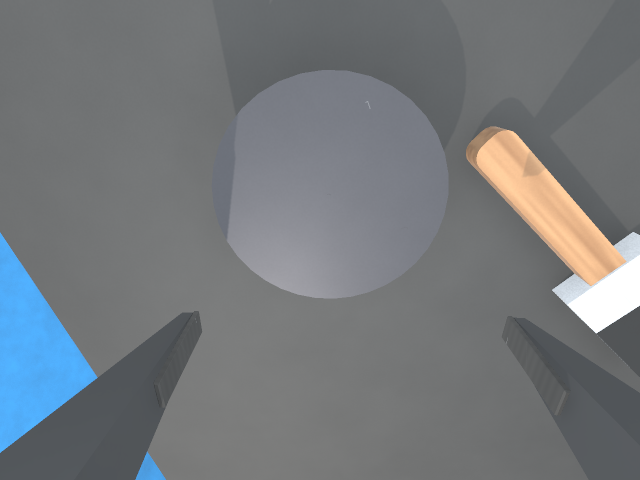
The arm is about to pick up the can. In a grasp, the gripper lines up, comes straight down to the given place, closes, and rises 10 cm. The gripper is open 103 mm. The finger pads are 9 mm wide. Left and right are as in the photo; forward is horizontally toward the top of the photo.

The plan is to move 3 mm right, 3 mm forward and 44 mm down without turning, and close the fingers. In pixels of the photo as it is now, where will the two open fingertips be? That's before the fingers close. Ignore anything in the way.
[238, 254] and [467, 257]

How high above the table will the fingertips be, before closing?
16 mm

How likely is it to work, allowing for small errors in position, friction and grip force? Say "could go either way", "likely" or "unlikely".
unlikely

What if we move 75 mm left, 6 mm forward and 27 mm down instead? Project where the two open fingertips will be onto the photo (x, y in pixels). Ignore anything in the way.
[37, 265] and [289, 269]

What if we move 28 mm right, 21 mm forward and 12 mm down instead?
[284, 250] and [583, 254]
